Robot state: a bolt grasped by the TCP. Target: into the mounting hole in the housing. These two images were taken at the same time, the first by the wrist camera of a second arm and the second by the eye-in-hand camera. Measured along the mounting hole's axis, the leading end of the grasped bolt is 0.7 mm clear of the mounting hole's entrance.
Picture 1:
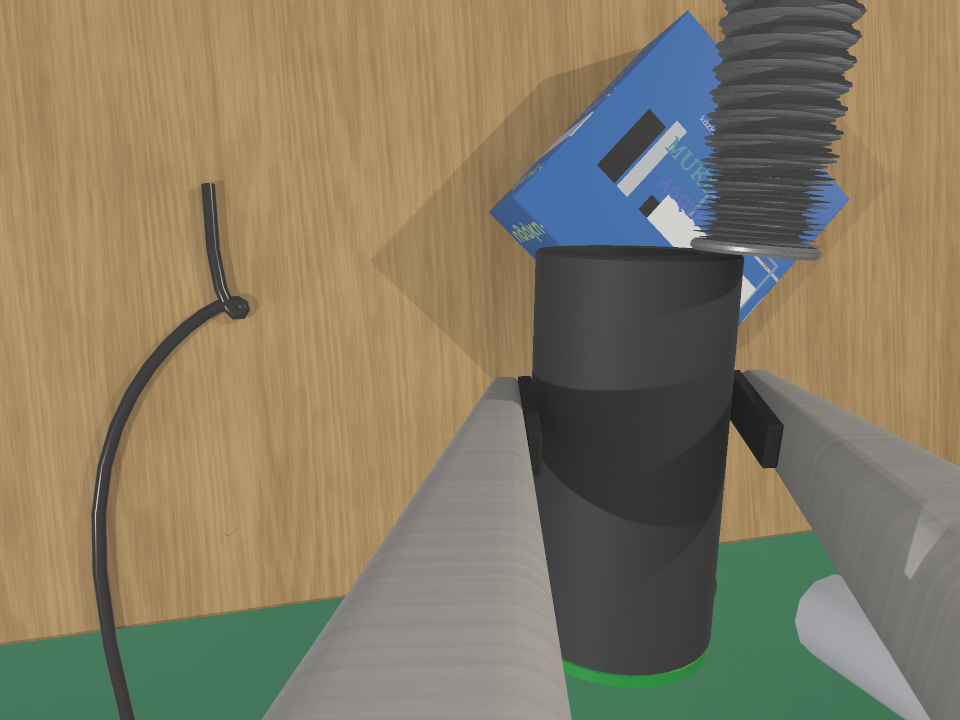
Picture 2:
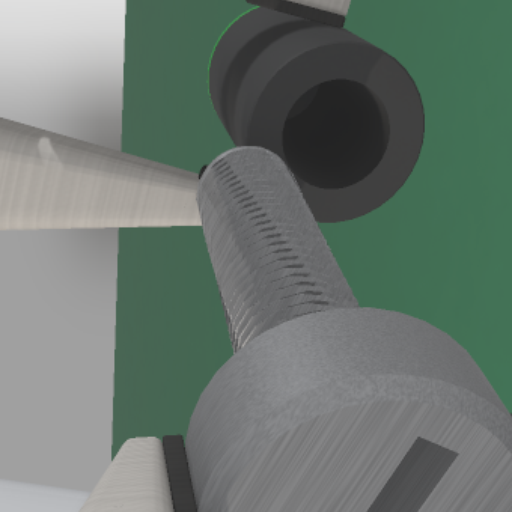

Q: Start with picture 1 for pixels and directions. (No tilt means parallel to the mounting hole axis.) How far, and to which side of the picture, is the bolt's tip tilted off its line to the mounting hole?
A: 4° to the left

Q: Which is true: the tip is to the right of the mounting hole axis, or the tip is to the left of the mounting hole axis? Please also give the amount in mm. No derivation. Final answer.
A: right, 18.3 mm

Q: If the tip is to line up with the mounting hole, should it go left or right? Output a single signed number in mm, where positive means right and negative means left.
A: -18.3

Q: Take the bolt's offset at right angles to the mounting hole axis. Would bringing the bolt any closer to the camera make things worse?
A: Yes
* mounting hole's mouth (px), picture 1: [637, 251]
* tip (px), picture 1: [753, 253]
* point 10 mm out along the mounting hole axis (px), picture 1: [640, 192]
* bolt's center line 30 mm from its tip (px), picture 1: [785, 47]
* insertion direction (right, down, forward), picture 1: [-0.01, 0.98, 0.21]
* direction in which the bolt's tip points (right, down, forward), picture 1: [-0.08, 0.97, 0.21]
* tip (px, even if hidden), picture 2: [245, 192]
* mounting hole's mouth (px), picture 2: [336, 135]
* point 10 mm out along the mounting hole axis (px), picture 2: [347, 146]
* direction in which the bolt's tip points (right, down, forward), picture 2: [-0.03, -0.51, 0.86]
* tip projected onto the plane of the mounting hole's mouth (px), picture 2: [245, 191]
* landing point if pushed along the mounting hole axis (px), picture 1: [752, 258]
